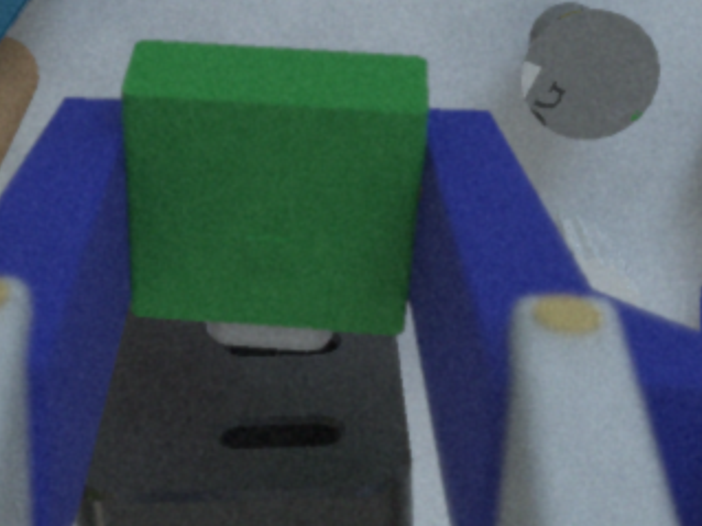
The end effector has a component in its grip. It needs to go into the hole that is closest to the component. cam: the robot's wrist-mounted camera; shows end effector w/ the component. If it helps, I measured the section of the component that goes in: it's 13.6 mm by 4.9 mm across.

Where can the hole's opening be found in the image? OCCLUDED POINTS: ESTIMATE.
[279, 431]

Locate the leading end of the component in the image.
[268, 332]

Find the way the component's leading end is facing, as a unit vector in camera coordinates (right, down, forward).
[-0.01, 0.82, 0.57]

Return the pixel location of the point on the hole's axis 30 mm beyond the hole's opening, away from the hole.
[264, 192]

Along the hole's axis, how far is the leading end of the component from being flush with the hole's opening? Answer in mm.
15.5 mm

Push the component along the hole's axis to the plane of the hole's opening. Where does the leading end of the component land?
[276, 455]

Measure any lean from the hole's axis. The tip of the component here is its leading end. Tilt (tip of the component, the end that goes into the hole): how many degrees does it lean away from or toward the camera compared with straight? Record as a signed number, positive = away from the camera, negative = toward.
15°

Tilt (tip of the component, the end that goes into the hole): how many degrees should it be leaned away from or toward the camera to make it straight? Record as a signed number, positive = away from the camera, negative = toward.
-15°

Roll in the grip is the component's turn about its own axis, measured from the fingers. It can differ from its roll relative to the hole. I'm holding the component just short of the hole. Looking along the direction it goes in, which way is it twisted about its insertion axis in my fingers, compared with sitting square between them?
Clockwise

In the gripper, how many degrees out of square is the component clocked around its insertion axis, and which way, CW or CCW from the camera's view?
3° CW

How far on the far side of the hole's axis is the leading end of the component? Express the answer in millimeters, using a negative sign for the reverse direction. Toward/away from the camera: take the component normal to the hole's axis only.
-4.8

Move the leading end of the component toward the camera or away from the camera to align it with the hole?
away

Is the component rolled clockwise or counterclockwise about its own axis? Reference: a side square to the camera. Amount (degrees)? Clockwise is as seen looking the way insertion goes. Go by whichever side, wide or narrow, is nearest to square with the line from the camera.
clockwise, 3 deg

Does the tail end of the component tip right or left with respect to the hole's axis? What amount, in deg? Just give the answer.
right, 4 deg

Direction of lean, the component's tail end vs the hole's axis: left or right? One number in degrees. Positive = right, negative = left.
4

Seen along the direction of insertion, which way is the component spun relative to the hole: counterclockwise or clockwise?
It's spun clockwise.

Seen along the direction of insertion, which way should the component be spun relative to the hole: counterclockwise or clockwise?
It should be spun counterclockwise.

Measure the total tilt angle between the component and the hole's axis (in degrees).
15 deg
